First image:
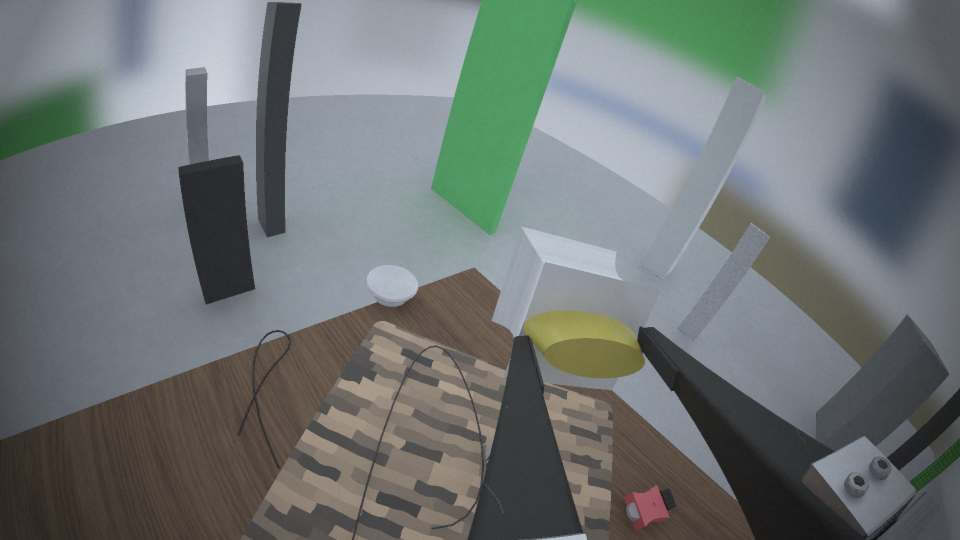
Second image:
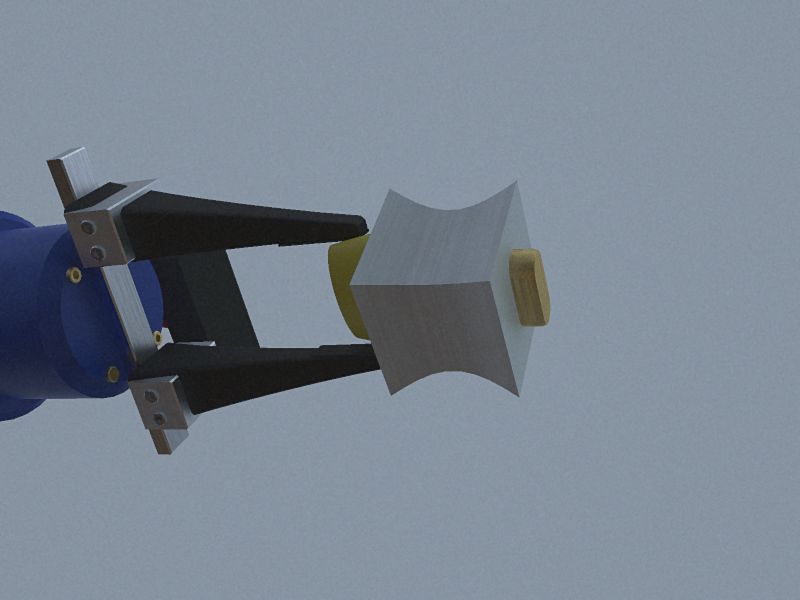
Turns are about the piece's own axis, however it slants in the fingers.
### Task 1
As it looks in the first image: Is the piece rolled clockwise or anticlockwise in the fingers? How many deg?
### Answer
clockwise, 17°

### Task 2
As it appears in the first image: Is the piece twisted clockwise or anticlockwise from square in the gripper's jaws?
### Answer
clockwise

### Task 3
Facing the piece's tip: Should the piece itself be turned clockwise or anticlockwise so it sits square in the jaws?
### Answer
clockwise

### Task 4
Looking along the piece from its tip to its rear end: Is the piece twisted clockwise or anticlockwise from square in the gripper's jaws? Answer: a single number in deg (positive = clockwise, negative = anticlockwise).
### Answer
-17
